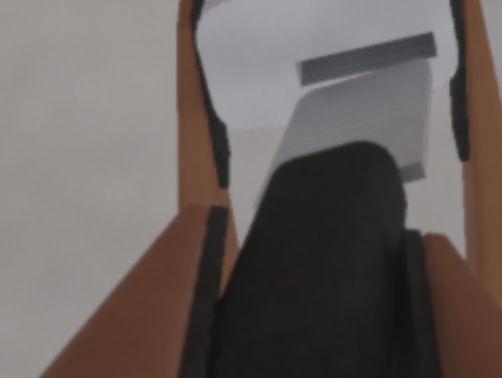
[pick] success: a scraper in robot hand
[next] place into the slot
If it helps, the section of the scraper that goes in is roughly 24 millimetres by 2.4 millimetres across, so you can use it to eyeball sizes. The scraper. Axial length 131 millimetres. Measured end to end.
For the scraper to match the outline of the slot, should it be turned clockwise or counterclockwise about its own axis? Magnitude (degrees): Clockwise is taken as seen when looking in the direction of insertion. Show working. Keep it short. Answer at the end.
Across its tip, its midline runs from (312, 92) to (423, 60)
Matched to the slot, that would run from (311, 88) to (424, 65)
So it's rolled about 5° counterclockwise
Answer: 5° clockwise

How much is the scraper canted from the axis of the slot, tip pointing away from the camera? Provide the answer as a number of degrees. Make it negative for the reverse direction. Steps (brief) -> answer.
If it were straight, the scraper would be seen about 18° from end-on
It's seen about 13° from end-on
Its rear end leans 18 - 13 = 5° towards the camera, so its tip points away from the camera
Answer: +5

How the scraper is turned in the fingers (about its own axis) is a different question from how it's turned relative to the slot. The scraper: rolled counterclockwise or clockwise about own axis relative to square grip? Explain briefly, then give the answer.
Across its tip, its midline runs from (312, 92) to (423, 60)
Square in the fingers, that would run from (310, 68) to (424, 84)
So it's rolled about 25° counterclockwise
Answer: counterclockwise

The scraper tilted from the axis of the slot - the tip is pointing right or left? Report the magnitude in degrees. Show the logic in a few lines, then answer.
Tip at (367, 76)
50 mm back along its center line: (348, 151)
If it were straight, that would be at (376, 178)
The difference has a component of 25.0 px left
At about 6.7 px/mm, that's 25.0 / 6.7 = 3.7 mm
Its rear end leans asin(3.7 / 50) = 4° that way, so its tip points right
Answer: 4° right

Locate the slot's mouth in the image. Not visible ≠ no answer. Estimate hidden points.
(366, 59)

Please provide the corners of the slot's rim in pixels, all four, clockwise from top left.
(294, 62), (433, 31), (438, 56), (300, 87)

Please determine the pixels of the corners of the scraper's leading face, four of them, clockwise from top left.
(311, 89), (422, 57), (424, 63), (313, 95)

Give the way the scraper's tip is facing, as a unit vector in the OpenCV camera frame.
[0.15, -0.39, 0.91]

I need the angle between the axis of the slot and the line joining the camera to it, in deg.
17

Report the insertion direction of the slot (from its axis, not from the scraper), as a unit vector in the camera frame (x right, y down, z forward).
[0.06, -0.47, 0.88]

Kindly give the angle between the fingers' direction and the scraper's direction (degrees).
7

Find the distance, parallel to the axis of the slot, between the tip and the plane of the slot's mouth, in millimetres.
11.0 mm

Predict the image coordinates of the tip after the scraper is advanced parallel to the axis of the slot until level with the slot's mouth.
(366, 59)

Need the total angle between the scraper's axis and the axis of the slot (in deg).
7
